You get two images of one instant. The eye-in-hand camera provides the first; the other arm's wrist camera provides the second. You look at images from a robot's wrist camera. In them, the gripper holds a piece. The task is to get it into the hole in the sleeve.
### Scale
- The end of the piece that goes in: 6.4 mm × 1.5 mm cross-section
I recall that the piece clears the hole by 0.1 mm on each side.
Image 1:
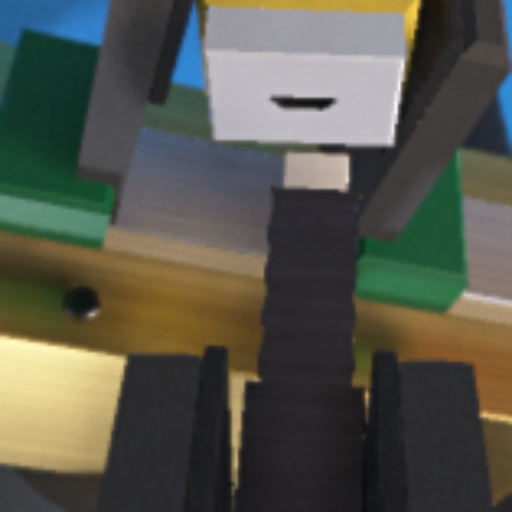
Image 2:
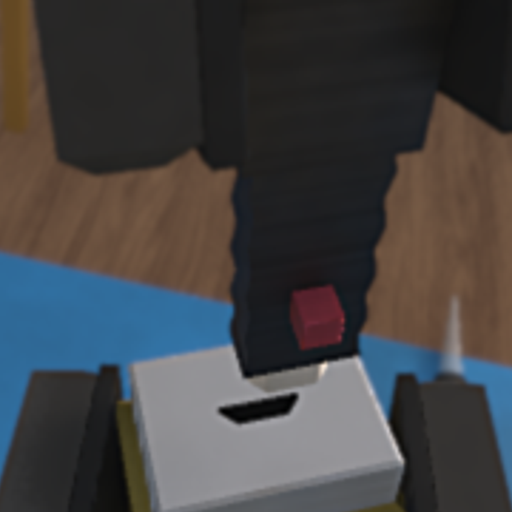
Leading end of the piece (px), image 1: [317, 157]
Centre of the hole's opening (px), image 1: [303, 103]
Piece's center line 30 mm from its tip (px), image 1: [301, 447]
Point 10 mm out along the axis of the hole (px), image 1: [299, 184]
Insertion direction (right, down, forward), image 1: [0.04, -0.85, 0.53]
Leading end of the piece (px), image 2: [289, 381]
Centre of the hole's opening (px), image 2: [260, 409]
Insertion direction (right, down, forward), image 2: [-0.04, 0.72, 0.69]
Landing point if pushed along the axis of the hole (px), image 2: [285, 422]
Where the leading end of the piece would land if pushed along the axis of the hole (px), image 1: [318, 113]

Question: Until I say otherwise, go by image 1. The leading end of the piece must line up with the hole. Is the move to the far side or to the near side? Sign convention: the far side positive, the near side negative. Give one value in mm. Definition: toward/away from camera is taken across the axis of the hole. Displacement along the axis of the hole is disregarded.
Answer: -2

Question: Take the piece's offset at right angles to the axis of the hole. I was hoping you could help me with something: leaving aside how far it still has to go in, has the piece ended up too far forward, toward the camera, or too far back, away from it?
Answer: back

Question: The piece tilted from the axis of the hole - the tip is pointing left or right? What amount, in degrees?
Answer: Right, 1°

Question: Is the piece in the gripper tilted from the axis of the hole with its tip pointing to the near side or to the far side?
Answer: Near side

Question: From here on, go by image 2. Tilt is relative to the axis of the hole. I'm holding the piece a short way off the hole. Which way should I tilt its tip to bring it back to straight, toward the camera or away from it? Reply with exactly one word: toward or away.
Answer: toward

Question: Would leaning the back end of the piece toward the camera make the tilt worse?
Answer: Yes
